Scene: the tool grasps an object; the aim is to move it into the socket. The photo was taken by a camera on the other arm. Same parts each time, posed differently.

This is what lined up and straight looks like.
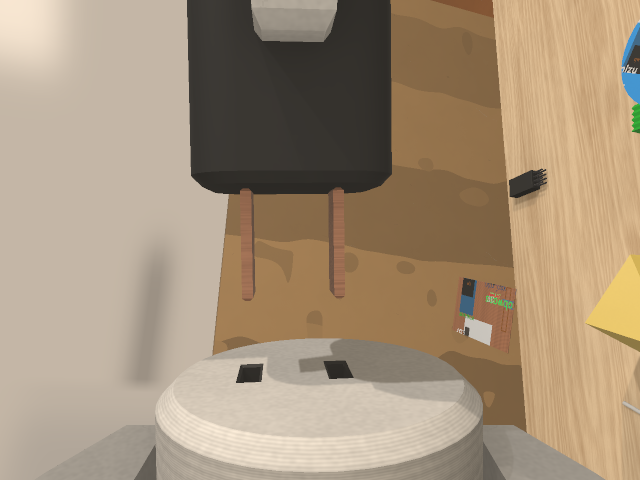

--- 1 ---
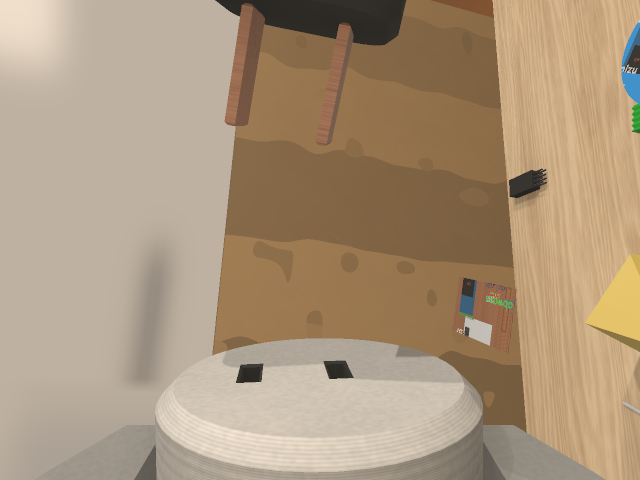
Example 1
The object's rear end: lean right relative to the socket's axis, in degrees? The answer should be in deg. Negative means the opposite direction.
11
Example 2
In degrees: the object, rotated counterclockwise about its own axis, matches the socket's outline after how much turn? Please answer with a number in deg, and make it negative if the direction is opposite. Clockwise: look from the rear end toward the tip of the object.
11
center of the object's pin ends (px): [279, 135]
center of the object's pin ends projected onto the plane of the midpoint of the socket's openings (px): [283, 373]
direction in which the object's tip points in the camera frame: [-0.20, 0.95, 0.25]
